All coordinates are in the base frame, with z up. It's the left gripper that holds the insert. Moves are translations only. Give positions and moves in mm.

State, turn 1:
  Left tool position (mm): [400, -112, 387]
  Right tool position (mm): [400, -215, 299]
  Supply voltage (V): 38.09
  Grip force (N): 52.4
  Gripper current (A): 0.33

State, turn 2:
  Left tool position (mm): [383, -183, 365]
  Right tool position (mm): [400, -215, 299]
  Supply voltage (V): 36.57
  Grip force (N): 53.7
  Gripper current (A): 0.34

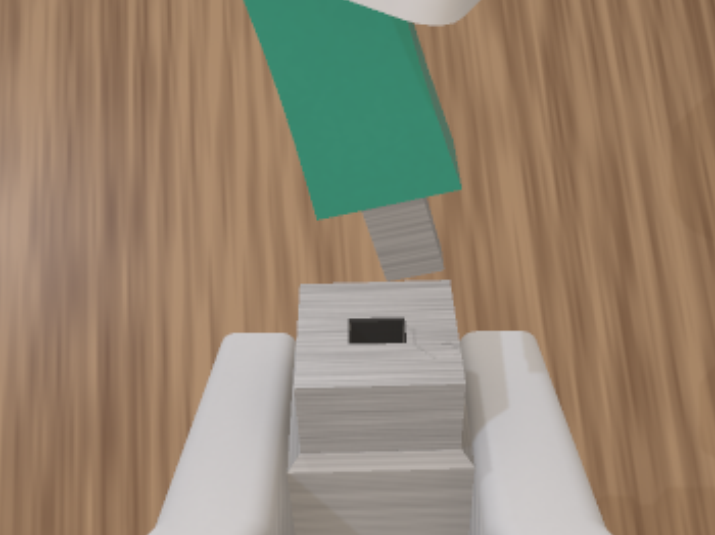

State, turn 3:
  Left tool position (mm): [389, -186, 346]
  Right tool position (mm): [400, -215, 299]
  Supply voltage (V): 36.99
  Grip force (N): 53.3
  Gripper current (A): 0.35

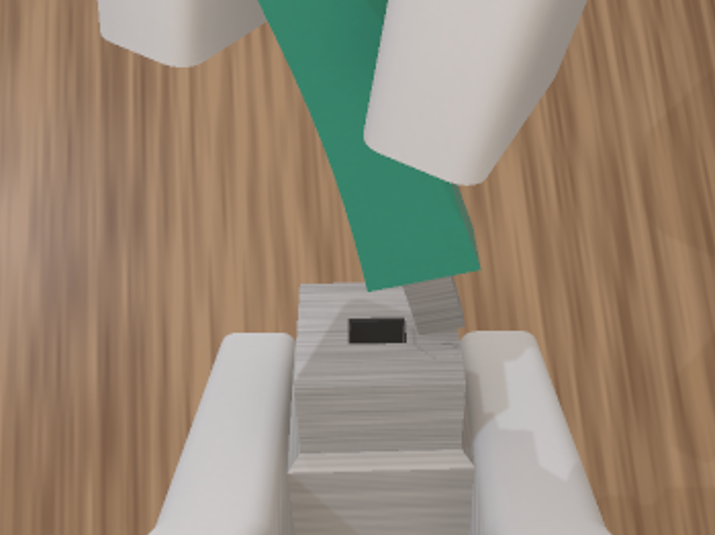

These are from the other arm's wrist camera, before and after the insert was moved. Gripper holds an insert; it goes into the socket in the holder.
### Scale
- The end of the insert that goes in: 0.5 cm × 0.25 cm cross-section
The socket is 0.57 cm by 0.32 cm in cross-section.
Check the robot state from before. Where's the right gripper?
[400, -215, 299]
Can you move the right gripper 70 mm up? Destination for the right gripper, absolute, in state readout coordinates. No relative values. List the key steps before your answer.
Now at [400, -215, 299]
Move by [0, 0, 70]
x: 400 + 0 = 400
y: -215 + 0 = -215
z: 299 + 70 = 369
Answer: [400, -215, 369]
